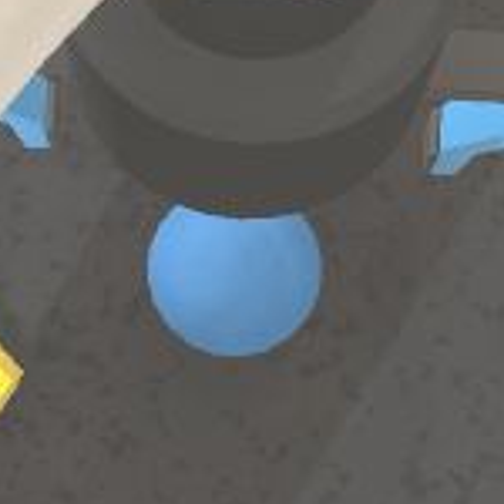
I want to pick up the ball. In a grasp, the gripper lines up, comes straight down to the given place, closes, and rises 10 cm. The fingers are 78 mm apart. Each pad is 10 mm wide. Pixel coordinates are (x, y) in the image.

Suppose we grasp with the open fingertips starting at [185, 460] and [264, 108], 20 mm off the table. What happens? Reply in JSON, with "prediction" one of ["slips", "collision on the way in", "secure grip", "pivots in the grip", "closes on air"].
{"prediction": "secure grip"}
